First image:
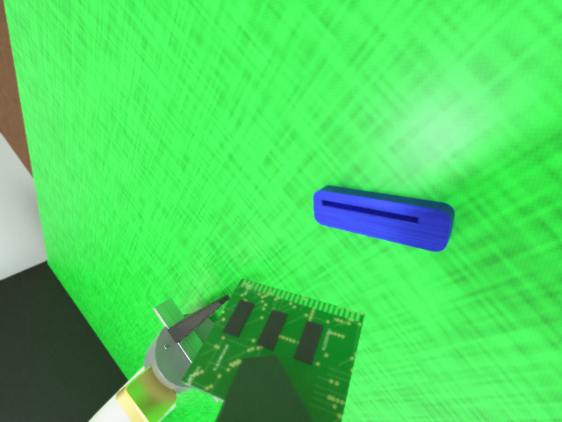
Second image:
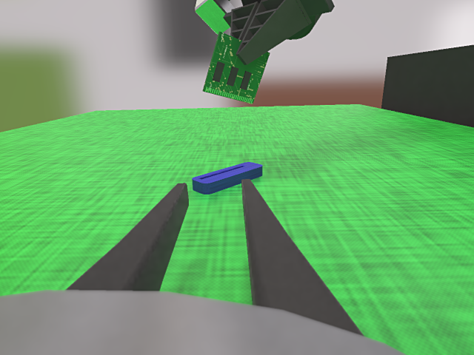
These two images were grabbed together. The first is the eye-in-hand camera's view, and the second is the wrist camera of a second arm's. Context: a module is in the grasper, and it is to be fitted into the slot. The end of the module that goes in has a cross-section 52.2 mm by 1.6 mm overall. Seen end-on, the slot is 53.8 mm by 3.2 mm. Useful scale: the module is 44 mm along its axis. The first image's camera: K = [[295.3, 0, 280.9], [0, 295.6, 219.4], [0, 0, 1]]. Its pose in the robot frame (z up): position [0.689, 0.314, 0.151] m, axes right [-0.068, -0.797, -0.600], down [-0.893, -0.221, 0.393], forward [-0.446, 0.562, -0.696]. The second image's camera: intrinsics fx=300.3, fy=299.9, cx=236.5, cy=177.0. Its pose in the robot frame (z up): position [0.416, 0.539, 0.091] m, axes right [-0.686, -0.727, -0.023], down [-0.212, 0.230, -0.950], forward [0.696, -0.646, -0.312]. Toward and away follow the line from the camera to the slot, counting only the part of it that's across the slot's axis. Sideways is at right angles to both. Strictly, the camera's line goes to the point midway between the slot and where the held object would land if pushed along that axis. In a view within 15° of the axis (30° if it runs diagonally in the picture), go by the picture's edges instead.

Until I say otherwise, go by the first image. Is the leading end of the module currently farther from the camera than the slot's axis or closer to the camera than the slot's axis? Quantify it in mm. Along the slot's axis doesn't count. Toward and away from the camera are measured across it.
8.2 mm farther
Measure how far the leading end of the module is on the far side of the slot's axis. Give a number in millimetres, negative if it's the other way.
8.2
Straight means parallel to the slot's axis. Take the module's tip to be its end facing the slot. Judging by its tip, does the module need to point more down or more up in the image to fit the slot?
down
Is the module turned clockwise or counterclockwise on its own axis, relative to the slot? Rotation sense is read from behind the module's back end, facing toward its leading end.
Clockwise
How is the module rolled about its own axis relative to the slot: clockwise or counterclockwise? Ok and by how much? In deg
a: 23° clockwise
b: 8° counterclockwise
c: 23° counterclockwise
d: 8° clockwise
d
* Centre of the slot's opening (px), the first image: (365, 211)
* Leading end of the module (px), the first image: (298, 295)
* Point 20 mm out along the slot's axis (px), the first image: (348, 226)
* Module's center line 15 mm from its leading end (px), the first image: (285, 328)
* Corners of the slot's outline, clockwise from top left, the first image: (321, 200), (417, 218), (417, 224), (322, 205)
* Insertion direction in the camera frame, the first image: [0.60, -0.39, 0.70]
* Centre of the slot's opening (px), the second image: (223, 171)
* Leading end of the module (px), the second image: (229, 98)
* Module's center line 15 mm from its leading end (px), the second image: (234, 80)
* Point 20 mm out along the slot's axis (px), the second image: (222, 150)
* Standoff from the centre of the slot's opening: 66.0 mm
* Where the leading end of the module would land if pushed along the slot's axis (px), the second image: (231, 174)
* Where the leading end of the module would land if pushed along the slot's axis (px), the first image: (364, 228)
